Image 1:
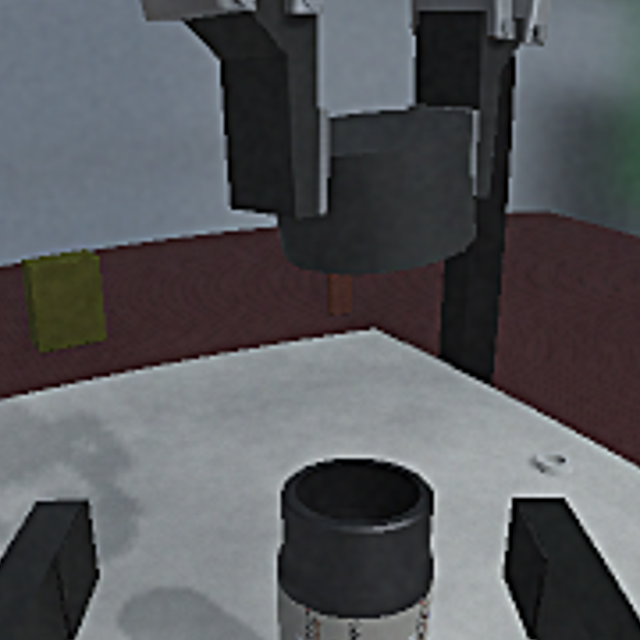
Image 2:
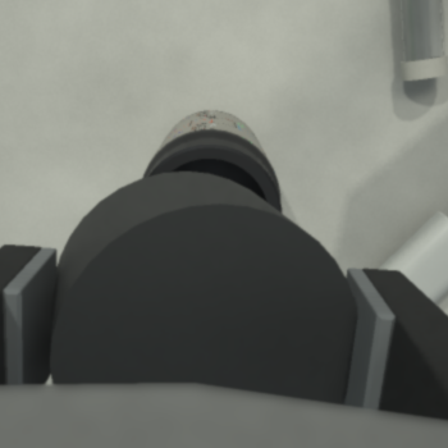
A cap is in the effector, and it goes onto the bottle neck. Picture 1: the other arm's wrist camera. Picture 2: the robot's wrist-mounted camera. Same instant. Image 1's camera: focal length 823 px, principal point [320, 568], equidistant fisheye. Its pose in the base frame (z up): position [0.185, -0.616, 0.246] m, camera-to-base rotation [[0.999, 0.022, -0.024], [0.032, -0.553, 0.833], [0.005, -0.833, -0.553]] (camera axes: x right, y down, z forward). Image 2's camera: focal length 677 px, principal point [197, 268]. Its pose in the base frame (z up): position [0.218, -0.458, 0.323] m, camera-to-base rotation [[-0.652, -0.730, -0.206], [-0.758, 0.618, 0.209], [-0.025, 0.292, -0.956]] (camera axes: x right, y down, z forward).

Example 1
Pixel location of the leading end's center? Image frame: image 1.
[379, 238]
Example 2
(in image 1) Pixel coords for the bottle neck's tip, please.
[358, 490]
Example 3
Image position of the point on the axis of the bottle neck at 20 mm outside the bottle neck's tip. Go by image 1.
[360, 417]
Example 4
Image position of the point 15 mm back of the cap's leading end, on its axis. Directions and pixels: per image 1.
[371, 176]
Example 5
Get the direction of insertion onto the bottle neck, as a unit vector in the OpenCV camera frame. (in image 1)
[-0.01, 0.83, 0.55]
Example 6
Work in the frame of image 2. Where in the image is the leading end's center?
[180, 296]
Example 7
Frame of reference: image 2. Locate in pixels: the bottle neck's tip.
[208, 219]
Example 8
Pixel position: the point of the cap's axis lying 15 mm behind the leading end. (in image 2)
[196, 329]
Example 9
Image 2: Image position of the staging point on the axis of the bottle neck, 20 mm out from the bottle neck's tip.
[208, 237]
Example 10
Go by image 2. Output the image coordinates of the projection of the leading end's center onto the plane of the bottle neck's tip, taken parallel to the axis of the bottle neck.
[192, 216]
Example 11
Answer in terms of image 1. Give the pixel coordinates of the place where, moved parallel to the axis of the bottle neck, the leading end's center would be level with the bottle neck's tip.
[370, 485]
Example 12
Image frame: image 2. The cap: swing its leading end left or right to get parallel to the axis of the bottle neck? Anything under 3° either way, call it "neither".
Right
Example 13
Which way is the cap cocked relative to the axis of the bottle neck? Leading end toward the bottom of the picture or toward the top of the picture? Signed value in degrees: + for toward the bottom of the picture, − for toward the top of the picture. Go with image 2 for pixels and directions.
-1
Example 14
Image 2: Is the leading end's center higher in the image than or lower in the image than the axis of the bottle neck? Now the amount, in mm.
0.6 mm higher
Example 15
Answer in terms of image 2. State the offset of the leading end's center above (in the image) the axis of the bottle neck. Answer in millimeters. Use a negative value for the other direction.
0.6
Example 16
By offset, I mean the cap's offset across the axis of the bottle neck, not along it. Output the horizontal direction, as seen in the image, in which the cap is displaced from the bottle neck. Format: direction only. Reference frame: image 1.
right
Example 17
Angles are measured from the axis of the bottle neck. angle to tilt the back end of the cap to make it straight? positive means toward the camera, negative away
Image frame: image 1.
-9°
